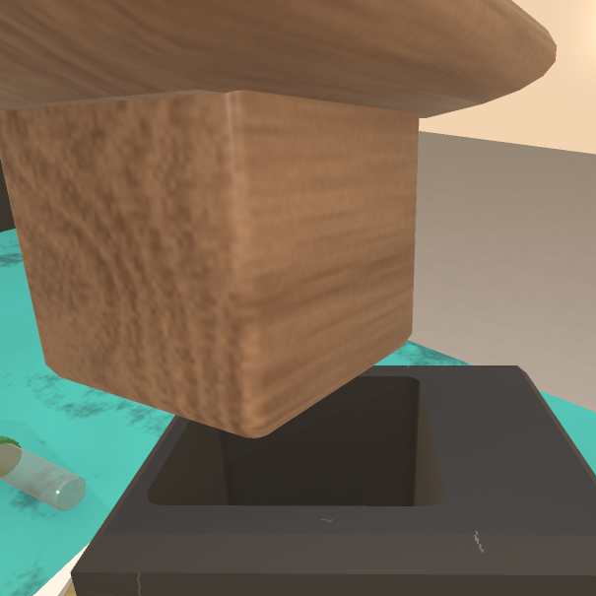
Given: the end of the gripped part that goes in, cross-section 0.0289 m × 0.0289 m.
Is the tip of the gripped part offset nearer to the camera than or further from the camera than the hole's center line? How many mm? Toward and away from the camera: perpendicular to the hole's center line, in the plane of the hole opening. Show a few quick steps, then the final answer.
Leading end at (243, 357), hole at (307, 427)
Gap along the axis ≈ 10.9 mm
Pushed straight in, it lands at (251, 442)
Its miss has a component of 9.5 px nearer to the camera
Scale that way ≈ 4.17 px/mm
Offset = 9.5 / 4.17 = 2.3 mm
Final answer: 2.3 mm nearer
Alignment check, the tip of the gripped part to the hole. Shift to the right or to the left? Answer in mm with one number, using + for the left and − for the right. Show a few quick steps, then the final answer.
Leading end at (243, 357), hole at (307, 427)
Gap along the axis ≈ 10.9 mm
Pushed straight in, it lands at (251, 442)
Its miss has a component of 57.4 px to the left
Scale that way ≈ 8.26 px/mm
Offset = 57.4 / 8.26 = 6.9 mm
Final answer: -6.9
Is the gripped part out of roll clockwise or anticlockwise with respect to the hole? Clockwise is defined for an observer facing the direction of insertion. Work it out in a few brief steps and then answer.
Across its leading end, its midline runs from (159, 338) to (348, 382)
Matched to the hole, that would run from (121, 357) to (366, 357)
So it's rolled about 30° clockwise
Final answer: clockwise
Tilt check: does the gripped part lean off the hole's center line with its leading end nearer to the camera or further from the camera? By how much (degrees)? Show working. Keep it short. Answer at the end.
If it were straight, the gripped part would be seen about 68° from end-on
It's seen about 70° from end-on
Its back end leans 70 - 68 = 2° further from the camera, so its leading end points nearer to the camera
Final answer: 2° nearer
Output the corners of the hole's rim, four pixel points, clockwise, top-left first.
(216, 376), (418, 376), (448, 506), (138, 505)
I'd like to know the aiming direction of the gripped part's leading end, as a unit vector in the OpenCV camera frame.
[0.01, 0.94, 0.35]
